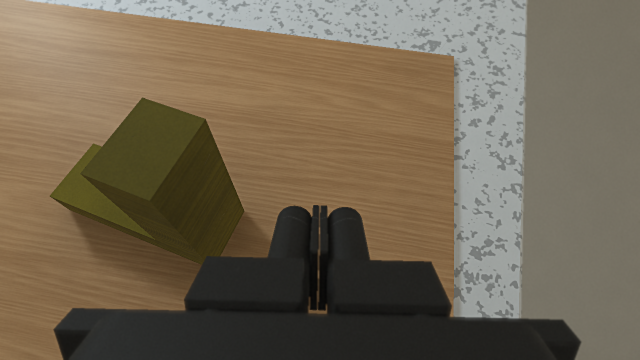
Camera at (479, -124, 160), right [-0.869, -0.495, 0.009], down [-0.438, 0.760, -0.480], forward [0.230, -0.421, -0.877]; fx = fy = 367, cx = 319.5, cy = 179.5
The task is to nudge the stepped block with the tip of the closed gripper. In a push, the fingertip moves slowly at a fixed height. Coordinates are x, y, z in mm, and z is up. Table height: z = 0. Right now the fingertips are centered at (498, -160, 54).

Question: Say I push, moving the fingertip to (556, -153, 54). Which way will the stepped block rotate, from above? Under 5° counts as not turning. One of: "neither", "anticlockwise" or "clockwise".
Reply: neither

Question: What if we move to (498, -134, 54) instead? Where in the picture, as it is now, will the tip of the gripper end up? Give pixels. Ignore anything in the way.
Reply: (274, 305)

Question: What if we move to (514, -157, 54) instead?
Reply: (271, 215)

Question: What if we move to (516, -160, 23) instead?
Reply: (281, 236)

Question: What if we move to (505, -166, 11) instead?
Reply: (311, 247)

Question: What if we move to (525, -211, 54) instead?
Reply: (324, 89)
